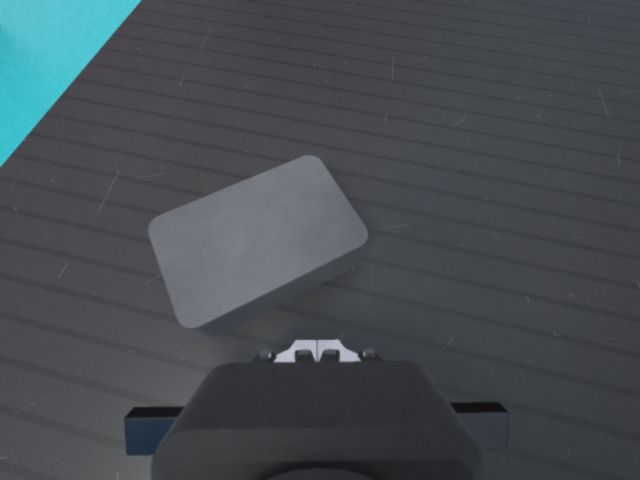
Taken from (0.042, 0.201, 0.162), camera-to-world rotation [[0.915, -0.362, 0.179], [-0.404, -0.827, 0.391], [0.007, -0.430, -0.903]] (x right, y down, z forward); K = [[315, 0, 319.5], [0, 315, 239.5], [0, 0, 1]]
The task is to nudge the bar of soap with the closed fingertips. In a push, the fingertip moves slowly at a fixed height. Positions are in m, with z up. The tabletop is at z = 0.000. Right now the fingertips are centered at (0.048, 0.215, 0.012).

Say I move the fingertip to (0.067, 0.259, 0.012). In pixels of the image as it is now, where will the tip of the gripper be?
(316, 253)

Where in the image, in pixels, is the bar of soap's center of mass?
(262, 242)

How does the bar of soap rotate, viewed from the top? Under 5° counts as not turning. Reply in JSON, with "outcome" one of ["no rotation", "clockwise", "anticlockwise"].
{"outcome": "anticlockwise"}
